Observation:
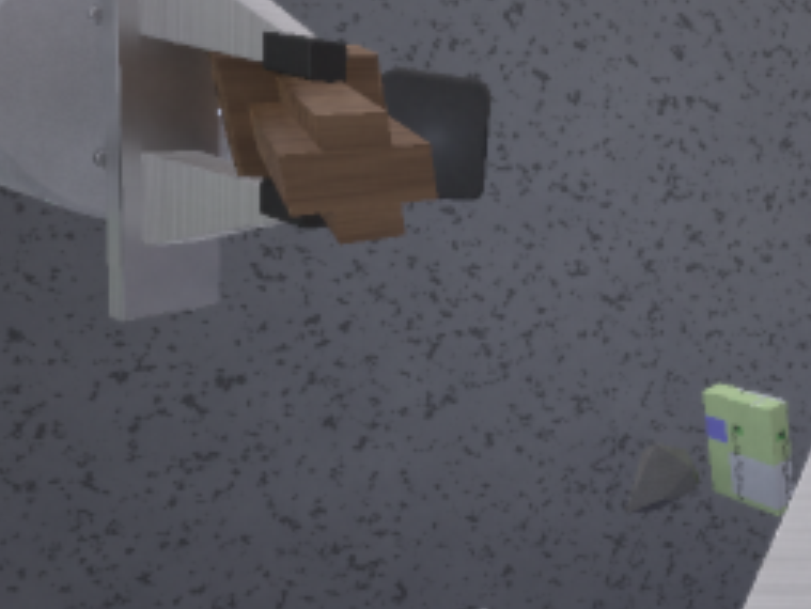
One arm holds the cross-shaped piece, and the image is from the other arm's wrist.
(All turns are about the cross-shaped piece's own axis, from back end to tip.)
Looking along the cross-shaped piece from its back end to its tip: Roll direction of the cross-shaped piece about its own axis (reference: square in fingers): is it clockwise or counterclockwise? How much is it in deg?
clockwise, 10 degrees
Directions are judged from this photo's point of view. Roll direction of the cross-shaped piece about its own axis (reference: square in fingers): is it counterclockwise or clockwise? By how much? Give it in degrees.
counterclockwise, 10 degrees
